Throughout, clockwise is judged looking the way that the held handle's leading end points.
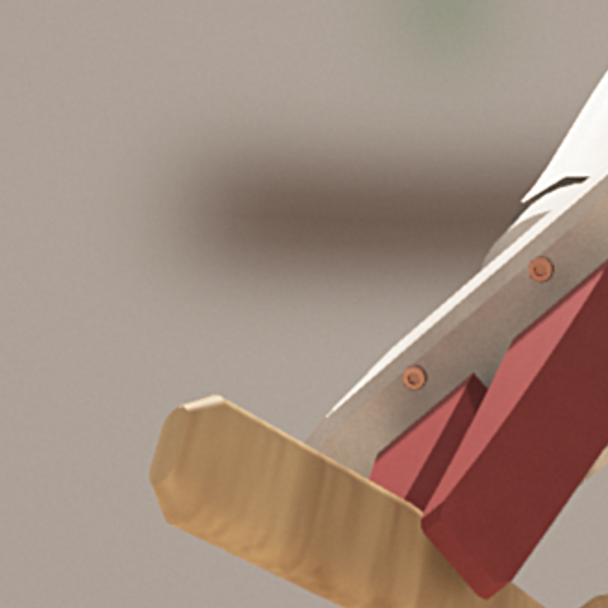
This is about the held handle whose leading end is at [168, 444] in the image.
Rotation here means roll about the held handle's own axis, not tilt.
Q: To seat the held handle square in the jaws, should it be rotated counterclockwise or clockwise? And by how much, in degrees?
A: Clockwise, 30 deg
